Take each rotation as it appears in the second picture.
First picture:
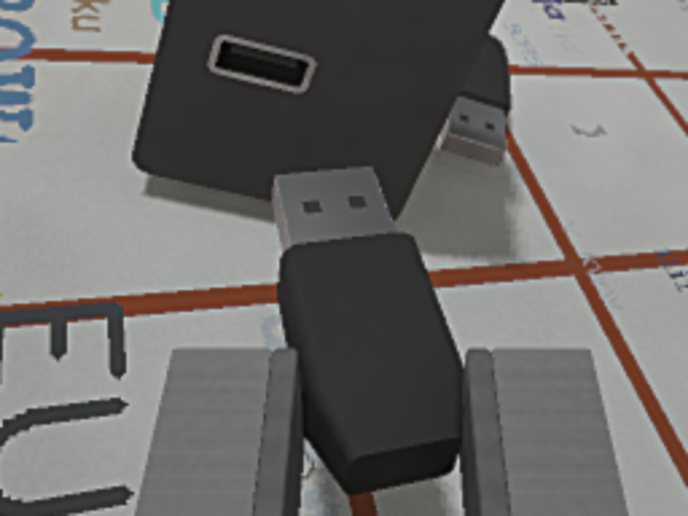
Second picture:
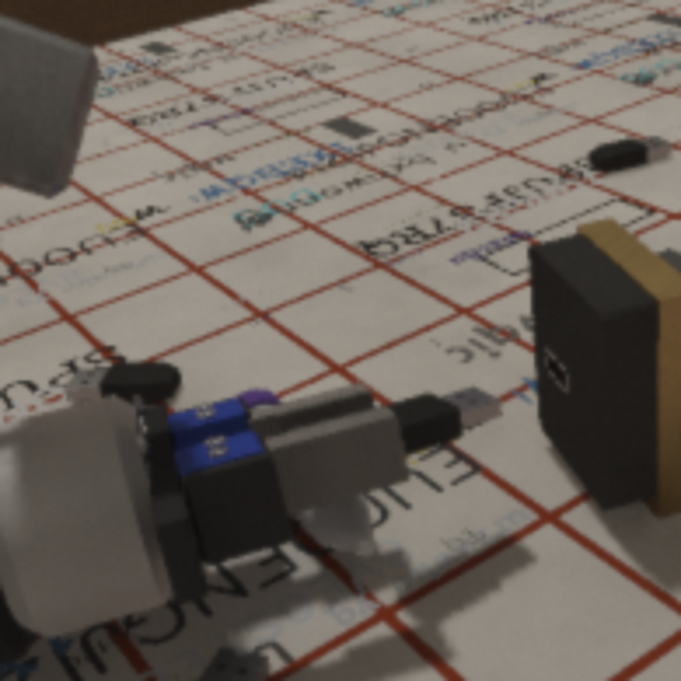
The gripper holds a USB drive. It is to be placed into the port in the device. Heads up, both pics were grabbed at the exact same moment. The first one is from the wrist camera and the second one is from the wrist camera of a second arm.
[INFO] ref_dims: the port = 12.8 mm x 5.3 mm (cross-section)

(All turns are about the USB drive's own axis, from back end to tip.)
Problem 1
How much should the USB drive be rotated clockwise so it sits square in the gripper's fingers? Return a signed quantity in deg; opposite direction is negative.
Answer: -8
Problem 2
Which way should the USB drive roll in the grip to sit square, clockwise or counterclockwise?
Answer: Counterclockwise
